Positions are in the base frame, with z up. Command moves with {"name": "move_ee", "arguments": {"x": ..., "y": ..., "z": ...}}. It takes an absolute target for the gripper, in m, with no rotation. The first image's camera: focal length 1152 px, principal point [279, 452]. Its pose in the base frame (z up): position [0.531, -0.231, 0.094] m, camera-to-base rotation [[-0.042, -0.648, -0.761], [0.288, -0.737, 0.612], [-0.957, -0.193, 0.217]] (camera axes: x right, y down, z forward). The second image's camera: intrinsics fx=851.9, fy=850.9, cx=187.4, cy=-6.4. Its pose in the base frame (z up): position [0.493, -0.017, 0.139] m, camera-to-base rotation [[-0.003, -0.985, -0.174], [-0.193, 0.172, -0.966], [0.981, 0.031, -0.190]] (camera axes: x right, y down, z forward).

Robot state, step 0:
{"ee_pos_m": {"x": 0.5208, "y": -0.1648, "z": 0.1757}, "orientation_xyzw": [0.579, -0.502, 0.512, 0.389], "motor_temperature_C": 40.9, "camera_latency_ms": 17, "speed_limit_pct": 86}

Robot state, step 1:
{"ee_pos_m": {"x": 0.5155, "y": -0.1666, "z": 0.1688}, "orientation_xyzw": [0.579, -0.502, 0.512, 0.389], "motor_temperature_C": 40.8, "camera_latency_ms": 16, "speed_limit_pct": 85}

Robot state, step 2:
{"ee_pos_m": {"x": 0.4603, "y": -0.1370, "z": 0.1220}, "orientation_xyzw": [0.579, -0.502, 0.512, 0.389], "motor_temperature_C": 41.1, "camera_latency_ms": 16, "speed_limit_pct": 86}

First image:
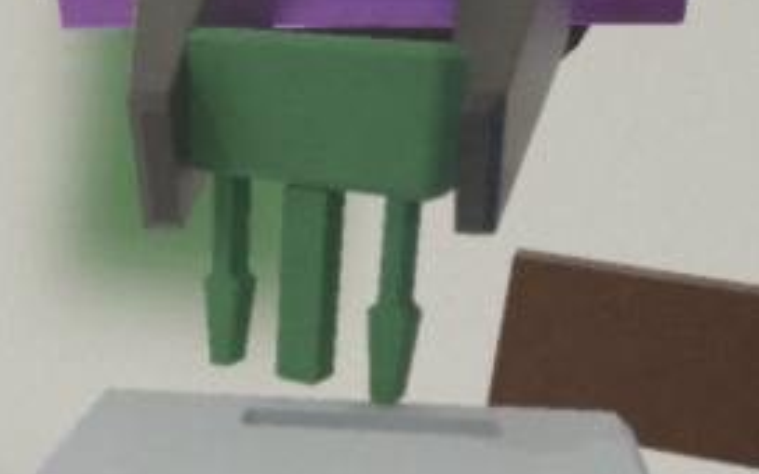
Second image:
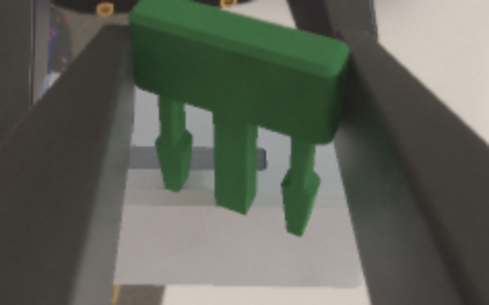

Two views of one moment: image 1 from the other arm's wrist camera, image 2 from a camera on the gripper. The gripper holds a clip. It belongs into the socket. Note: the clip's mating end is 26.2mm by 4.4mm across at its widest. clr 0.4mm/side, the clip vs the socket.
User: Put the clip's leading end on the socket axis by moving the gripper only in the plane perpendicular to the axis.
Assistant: {"name": "move_ee", "arguments": {"x": 0.4651, "y": -0.1443, "z": 0.1126}}
